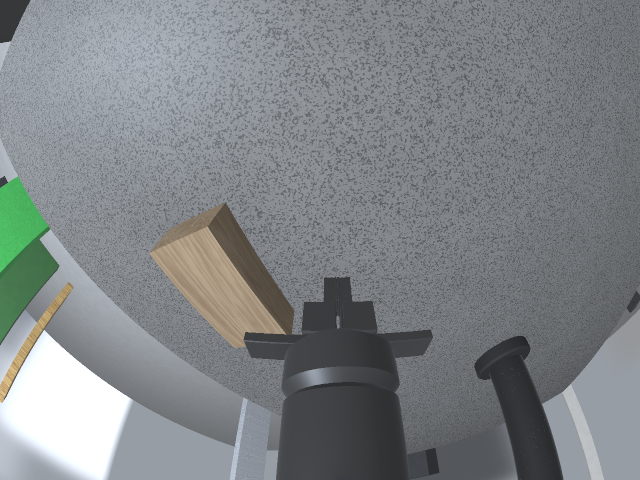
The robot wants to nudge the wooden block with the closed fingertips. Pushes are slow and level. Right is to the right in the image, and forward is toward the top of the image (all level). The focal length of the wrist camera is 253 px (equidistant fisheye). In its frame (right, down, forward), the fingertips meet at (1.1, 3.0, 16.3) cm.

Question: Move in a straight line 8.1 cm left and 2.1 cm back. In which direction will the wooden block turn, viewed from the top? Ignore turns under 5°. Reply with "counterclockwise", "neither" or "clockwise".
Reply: clockwise
